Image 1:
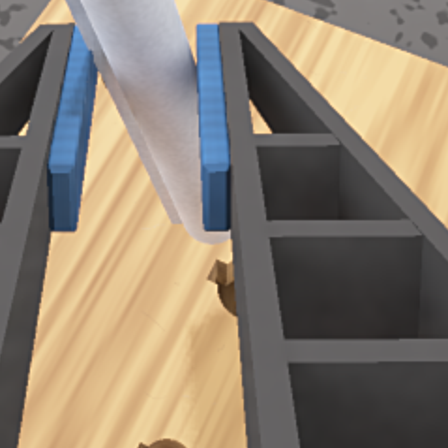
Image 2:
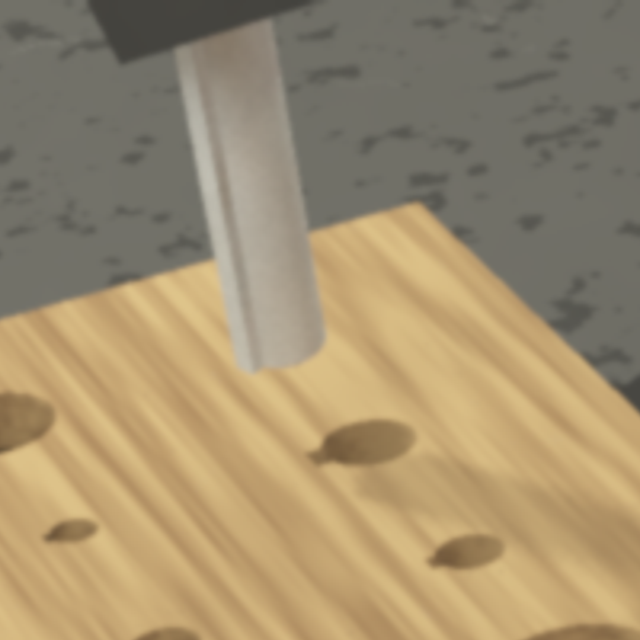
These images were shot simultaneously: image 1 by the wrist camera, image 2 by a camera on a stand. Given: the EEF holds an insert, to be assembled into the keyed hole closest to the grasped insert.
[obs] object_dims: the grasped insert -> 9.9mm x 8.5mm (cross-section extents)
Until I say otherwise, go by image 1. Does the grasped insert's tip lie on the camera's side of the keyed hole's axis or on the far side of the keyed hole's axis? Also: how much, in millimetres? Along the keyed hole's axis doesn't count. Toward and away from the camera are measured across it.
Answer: Far side, 3.5 mm
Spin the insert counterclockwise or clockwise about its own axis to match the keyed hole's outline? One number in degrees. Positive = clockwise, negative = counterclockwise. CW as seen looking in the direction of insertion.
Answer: +27
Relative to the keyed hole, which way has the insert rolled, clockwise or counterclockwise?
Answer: Counterclockwise
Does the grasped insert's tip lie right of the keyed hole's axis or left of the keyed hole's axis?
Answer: Left
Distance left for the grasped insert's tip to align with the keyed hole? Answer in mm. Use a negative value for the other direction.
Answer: -5.7
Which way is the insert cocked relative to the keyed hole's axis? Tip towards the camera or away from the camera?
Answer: Away
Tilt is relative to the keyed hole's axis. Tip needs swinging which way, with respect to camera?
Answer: Toward the camera.
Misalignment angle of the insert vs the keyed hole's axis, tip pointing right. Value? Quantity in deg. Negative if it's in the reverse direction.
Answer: +9
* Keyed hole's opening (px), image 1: (252, 287)
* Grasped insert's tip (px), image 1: (213, 213)
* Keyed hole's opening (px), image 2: (368, 442)
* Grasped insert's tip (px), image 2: (283, 341)
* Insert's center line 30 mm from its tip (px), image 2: (236, 92)
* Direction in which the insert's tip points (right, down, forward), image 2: [0.04, 0.65, 0.76]
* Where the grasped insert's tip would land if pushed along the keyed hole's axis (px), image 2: (303, 456)
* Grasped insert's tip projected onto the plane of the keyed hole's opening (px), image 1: (212, 261)
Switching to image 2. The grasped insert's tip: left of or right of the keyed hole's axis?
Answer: Left
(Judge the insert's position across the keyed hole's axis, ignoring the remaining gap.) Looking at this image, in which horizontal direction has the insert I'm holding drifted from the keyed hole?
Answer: To the left.
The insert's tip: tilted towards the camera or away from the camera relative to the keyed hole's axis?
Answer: Away
